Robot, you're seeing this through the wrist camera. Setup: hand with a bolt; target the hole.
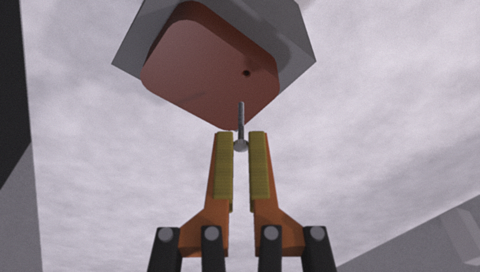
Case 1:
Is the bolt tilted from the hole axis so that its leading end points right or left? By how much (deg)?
right, 1°
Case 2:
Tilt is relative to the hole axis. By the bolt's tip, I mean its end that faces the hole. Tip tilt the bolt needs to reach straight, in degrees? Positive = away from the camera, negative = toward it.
+5°
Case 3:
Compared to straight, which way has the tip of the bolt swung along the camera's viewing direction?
Toward the camera
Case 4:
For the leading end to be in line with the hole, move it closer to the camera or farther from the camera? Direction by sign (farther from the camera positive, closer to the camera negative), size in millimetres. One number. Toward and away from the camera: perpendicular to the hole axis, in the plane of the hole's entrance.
-4.2
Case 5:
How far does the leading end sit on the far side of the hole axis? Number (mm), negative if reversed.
4.2
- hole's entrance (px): (246, 74)
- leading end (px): (241, 103)
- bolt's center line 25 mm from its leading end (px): (240, 144)
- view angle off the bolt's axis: 46°
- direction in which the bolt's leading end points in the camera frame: [0.00, -0.79, 0.61]
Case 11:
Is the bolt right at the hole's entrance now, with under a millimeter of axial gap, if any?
no
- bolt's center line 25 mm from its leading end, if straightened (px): (241, 141)
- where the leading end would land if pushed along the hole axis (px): (240, 80)
